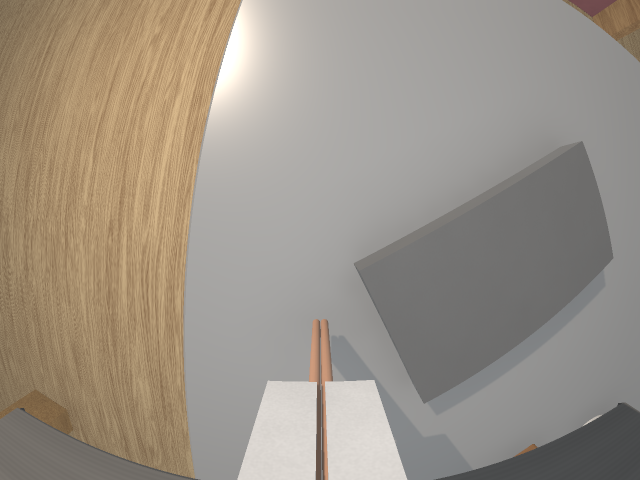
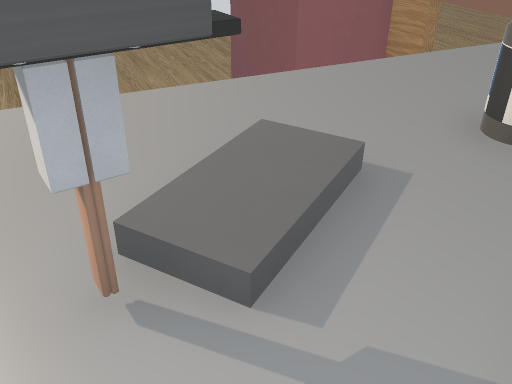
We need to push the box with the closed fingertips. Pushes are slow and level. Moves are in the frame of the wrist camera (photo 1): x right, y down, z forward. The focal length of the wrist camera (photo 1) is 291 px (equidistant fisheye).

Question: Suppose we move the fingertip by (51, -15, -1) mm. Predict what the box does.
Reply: It slides along with almost no turn.

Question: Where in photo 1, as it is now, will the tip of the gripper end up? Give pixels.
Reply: (428, 300)

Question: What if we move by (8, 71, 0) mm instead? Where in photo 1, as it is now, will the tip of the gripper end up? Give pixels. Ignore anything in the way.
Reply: (335, 449)

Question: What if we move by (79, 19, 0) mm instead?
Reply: (470, 359)

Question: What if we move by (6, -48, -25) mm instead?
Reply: (335, 228)

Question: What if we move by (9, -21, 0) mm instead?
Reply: (340, 290)
